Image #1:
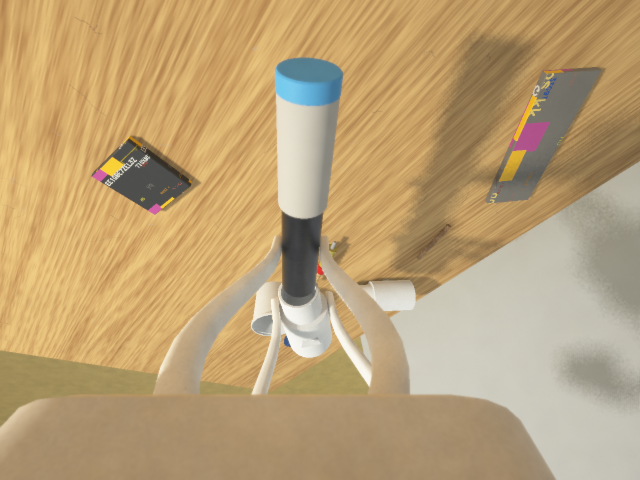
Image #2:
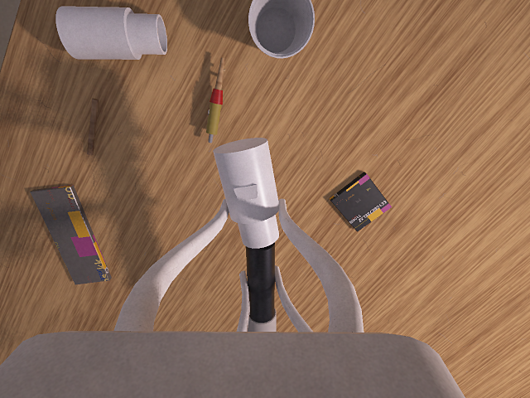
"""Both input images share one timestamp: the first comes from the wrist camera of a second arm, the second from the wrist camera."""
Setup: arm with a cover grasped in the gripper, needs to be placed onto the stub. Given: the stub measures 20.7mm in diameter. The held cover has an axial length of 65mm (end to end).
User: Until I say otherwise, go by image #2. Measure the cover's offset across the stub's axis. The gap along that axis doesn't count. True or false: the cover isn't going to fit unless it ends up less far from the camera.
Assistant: False
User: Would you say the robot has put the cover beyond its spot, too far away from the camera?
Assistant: No
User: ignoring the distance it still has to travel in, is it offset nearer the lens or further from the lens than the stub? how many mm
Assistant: nearer the lens, 2 mm
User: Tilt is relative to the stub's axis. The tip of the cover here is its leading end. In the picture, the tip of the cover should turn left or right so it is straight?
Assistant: left
